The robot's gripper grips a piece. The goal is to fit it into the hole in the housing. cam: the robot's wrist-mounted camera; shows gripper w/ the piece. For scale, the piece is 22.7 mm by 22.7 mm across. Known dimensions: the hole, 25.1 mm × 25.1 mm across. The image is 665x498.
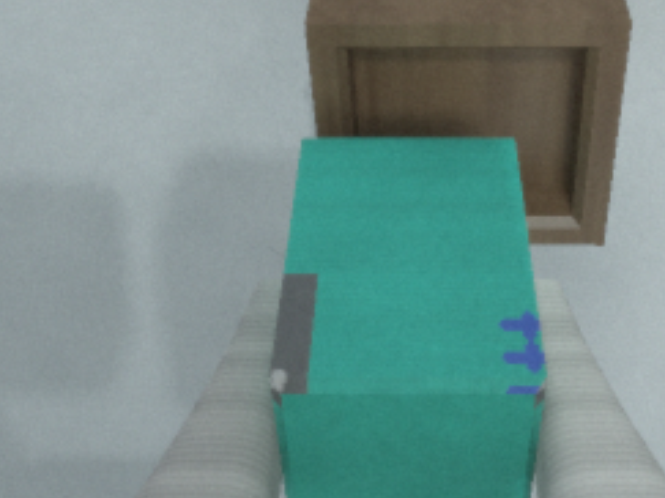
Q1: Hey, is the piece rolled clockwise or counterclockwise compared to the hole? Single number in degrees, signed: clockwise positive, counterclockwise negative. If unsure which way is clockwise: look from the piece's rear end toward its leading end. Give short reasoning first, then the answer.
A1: Across its leading end, its midline runs from [317, 206] to [499, 206]
Matched to the hole, that would run from [317, 208] to [499, 204]
So it's rolled about 2° clockwise
Answer: 2
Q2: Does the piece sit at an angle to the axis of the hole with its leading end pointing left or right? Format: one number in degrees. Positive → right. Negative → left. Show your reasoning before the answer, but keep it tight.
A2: Leading end at [408, 206]
20 mm back along its center line: [408, 364]
If it were straight, that would be at [402, 364]
The difference has a component of 6.2 px right
At about 10.41 px/mm, that's 6.2 / 10.41 = 0.6 mm
Its rear end leans asin(0.6 / 20) = 2° that way, so its leading end points left
Answer: -2
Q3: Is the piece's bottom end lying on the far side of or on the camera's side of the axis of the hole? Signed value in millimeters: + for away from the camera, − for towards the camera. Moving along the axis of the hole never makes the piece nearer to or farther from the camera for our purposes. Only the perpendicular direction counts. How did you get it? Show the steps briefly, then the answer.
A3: Leading end at [408, 206], hole at [466, 143]
Gap along the axis ≈ 1.8 mm
Pushed straight in, it lands at [408, 194]
Its miss has a component of 51.5 px away from the camera
Scale that way ≈ 6.36 px/mm
Offset = 51.5 / 6.36 = 8.1 mm
Answer: 8.1
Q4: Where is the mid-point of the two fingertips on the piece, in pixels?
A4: [408, 310]
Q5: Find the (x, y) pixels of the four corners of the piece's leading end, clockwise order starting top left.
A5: [312, 139], [504, 139], [494, 266], [322, 266]
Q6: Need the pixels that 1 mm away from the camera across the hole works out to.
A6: 6.6
